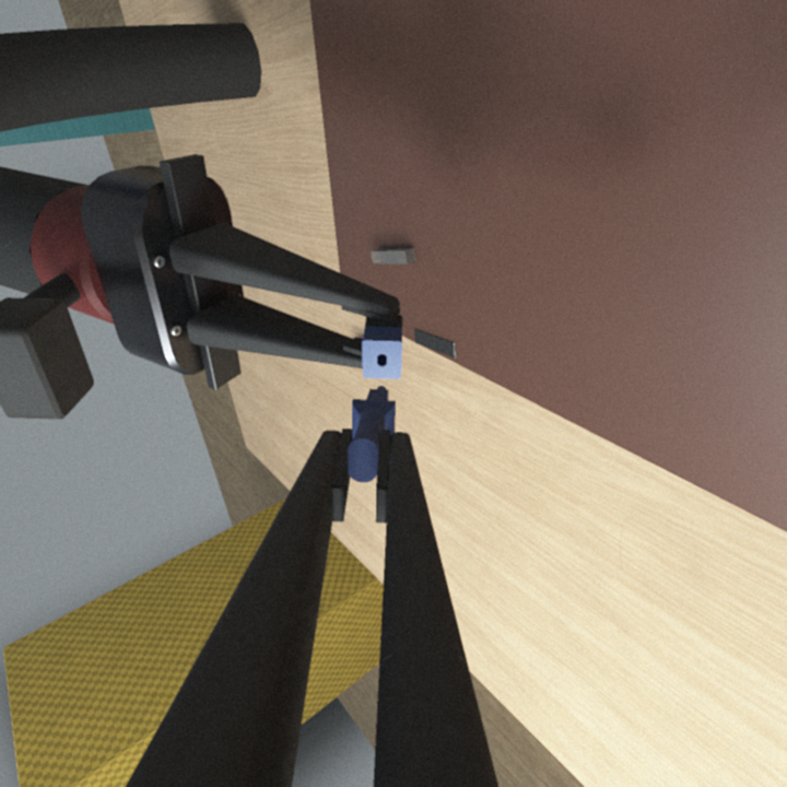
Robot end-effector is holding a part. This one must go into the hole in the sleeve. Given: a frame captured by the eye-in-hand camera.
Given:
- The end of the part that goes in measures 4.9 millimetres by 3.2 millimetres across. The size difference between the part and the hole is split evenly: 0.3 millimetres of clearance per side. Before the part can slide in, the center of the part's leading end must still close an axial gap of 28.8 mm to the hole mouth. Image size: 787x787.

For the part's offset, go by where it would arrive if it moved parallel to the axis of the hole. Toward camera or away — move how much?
4.9 mm away from the camera.

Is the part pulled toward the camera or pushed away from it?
pulled

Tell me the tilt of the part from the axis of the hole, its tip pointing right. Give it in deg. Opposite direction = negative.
3

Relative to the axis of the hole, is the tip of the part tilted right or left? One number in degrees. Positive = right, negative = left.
3

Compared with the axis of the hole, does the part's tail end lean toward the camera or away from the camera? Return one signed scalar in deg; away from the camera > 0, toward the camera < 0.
-18

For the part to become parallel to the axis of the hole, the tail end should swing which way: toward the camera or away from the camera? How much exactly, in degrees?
away, 18°
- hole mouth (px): (382, 360)
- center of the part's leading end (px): (381, 392)
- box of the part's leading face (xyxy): [376, 385, 386, 399]
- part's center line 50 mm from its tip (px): (365, 450)
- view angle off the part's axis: 17°
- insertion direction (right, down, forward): [0.02, -0.56, 0.82]
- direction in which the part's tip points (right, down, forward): [0.05, -0.28, 0.96]
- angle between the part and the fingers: 12°
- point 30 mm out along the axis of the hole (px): (378, 406)
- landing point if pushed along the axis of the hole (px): (384, 349)
